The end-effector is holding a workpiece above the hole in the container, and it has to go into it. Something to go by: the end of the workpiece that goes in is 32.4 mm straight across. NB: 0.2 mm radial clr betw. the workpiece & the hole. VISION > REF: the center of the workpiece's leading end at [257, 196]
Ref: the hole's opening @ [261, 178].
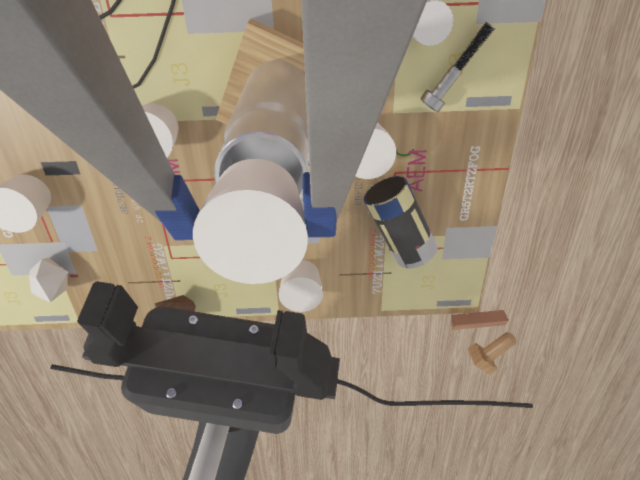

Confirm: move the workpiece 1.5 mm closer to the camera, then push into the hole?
No. That move goes the wrong way. Move the workpiece 1.5 mm farther from the camera. Then push it straight in.
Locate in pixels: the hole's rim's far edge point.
[254, 213]
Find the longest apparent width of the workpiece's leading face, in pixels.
83
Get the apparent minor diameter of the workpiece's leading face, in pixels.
71
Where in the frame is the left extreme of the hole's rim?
[219, 169]
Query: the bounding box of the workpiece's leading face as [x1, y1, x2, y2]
[216, 158, 298, 230]
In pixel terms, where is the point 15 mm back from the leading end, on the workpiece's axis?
[254, 219]
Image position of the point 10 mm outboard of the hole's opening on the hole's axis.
[259, 189]
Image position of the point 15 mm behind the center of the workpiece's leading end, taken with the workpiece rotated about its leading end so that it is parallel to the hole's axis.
[253, 217]
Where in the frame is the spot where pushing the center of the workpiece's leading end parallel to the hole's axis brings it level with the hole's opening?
[262, 174]
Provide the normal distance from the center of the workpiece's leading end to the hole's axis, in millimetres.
1.5
